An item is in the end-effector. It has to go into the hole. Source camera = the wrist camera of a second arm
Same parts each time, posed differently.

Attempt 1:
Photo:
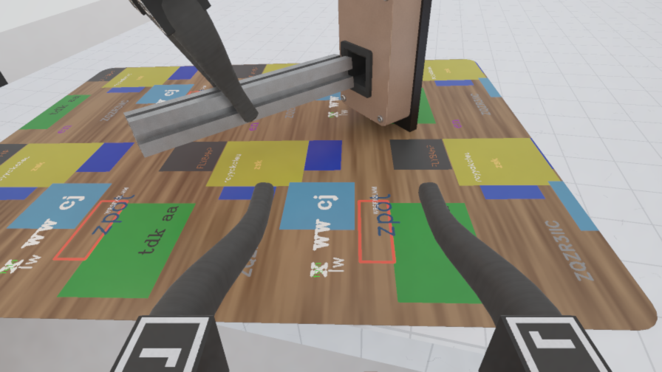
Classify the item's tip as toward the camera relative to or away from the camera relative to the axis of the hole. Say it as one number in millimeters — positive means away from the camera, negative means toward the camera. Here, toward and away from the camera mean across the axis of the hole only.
+3
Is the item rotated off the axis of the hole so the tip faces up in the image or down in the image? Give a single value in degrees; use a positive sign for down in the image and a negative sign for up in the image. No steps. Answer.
0
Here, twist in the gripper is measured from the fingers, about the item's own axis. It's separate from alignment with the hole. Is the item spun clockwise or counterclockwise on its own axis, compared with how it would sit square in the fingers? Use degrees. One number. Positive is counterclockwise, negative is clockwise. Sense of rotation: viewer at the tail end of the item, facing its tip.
+8
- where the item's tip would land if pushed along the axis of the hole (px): (351, 68)
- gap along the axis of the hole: 6 mm

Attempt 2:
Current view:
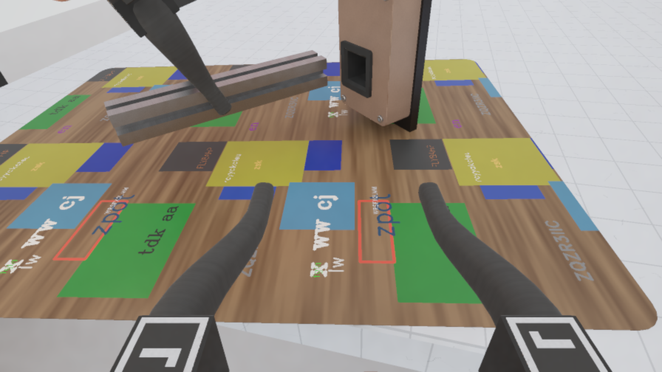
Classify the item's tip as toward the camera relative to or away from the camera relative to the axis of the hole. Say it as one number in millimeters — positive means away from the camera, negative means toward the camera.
+22
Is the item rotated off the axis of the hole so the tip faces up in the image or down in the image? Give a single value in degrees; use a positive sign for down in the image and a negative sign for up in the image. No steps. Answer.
+1
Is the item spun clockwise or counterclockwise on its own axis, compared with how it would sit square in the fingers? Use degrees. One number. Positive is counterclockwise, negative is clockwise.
0
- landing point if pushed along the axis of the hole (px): (335, 63)
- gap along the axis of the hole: 13 mm

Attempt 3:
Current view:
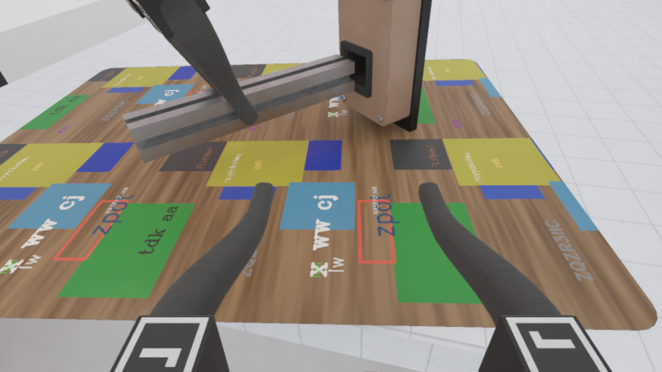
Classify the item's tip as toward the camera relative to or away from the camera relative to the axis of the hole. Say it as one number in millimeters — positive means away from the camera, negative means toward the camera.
0
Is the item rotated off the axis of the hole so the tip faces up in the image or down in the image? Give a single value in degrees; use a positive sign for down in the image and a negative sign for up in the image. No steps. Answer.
0
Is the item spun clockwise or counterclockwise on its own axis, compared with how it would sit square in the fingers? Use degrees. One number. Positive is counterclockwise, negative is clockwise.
0
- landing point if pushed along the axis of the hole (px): (354, 69)
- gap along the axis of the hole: 8 mm
